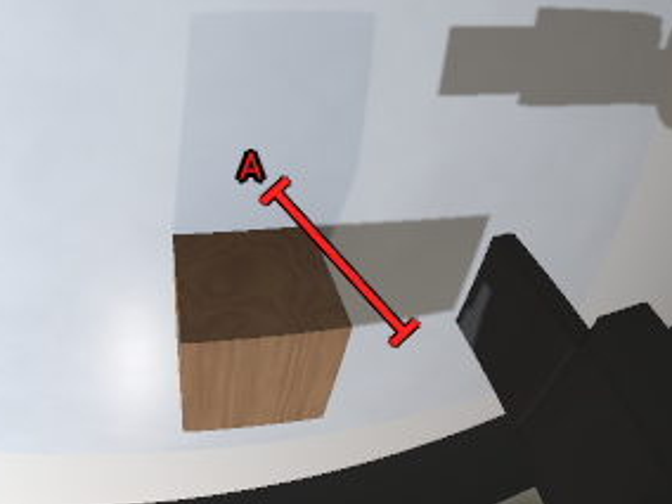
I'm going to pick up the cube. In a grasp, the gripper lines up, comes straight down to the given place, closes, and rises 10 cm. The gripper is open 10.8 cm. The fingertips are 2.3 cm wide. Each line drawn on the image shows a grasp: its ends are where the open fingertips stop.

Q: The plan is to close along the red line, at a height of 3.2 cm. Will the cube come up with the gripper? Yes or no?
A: No
